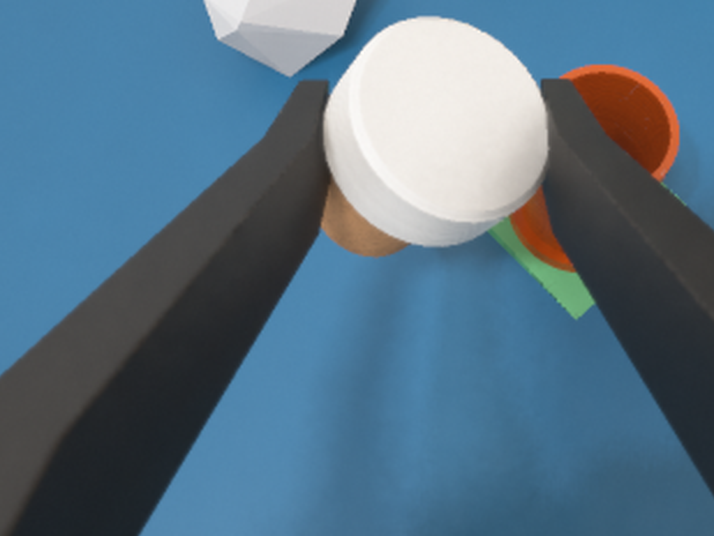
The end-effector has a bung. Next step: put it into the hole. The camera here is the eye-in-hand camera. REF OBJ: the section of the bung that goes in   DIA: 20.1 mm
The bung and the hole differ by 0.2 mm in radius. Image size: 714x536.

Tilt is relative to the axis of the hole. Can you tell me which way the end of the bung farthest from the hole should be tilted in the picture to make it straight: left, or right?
Left
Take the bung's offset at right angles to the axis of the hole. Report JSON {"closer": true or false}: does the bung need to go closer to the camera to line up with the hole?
{"closer": false}
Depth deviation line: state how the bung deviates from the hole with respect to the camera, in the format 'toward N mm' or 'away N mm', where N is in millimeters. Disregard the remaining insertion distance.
toward 19 mm
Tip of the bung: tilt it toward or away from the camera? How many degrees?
Away, 5.0°
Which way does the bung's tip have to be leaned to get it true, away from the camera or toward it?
Away
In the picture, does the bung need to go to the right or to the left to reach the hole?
It needs to go to the right.
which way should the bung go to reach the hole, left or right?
right
